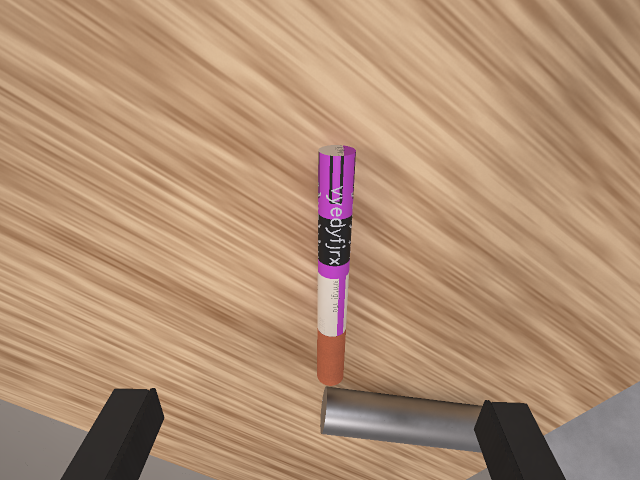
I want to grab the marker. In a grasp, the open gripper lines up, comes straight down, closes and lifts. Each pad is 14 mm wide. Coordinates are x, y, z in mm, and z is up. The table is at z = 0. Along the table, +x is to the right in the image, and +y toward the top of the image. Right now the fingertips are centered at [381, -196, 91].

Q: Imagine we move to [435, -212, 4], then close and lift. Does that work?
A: No.

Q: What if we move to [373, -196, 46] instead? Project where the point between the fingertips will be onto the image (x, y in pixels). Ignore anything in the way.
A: [301, 310]

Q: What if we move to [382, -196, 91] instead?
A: [322, 408]

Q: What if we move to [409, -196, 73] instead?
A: [399, 364]

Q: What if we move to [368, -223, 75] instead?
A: [285, 414]

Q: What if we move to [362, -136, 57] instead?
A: [258, 183]

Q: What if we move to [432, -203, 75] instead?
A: [465, 385]

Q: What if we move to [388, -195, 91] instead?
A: [342, 406]

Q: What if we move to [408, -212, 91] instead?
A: [400, 440]
